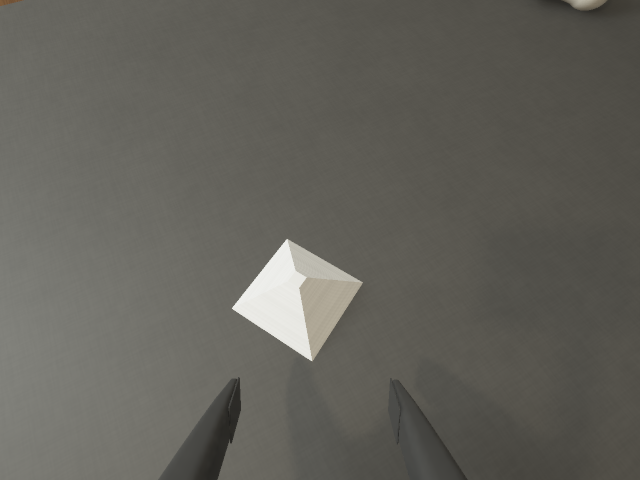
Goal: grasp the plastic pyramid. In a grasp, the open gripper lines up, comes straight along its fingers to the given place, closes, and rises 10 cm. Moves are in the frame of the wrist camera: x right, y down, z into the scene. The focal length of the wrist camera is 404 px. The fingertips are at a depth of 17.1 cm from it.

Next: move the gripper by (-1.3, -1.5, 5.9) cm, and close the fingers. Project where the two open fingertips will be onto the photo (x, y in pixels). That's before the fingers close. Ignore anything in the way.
(237, 327) and (347, 328)

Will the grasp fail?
Yes

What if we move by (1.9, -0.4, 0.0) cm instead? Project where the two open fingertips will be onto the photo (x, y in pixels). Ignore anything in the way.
(284, 382) and (432, 384)

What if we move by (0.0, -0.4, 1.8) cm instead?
(248, 369) and (382, 370)

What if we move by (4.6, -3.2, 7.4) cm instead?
(340, 293) and (444, 294)

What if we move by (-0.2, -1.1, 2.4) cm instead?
(246, 351) and (376, 352)

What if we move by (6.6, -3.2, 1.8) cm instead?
(387, 309) and (521, 310)

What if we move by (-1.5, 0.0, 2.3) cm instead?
(218, 375) and (349, 376)

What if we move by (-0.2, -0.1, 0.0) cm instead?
(236, 390) and (385, 391)

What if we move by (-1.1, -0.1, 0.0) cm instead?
(213, 391) and (362, 392)
